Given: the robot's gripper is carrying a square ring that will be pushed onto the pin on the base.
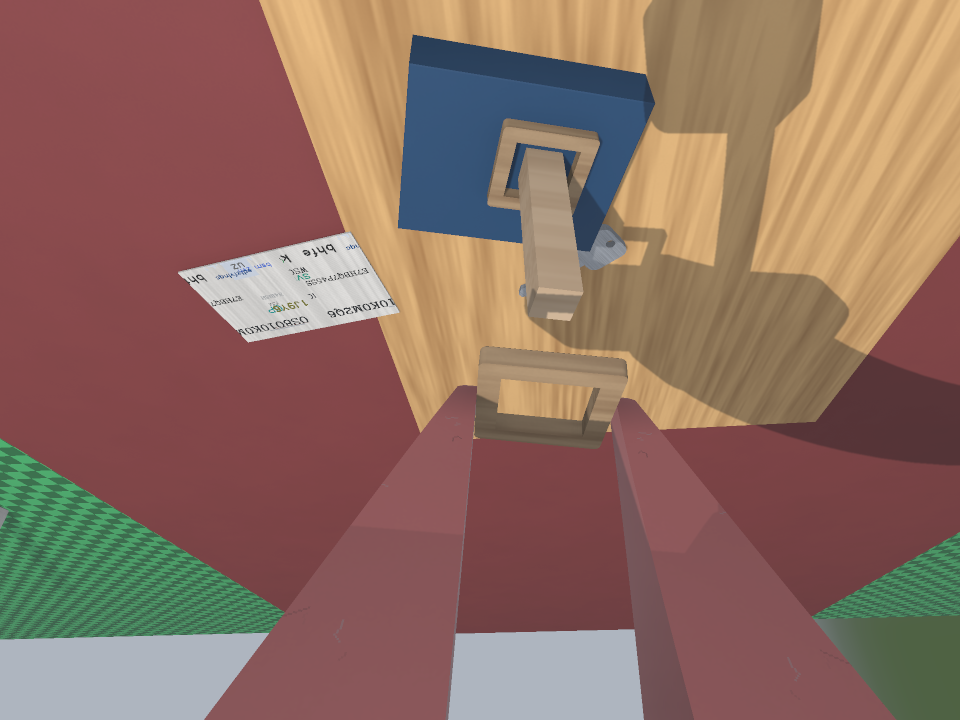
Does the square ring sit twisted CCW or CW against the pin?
It sits twisted 7° CCW.

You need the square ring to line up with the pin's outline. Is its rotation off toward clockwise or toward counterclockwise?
It's off toward counterclockwise.

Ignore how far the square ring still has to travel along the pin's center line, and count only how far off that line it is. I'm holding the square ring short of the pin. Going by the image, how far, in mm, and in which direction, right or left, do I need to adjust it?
4.8 mm, right

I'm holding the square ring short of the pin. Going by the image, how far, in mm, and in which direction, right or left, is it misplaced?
4.8 mm, left

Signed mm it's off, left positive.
4.8 mm

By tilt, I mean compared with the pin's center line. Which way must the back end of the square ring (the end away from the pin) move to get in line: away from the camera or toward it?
Away from the camera

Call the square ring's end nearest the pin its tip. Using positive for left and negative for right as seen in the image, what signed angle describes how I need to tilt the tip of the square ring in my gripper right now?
5°

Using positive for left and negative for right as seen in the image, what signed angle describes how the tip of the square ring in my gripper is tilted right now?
-5°

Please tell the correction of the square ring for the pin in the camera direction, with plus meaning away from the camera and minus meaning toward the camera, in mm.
+7.7 mm

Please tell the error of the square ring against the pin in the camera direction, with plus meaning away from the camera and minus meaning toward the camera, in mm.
-7.7 mm

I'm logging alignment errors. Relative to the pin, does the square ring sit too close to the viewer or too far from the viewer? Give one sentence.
It sits too close to the viewer.
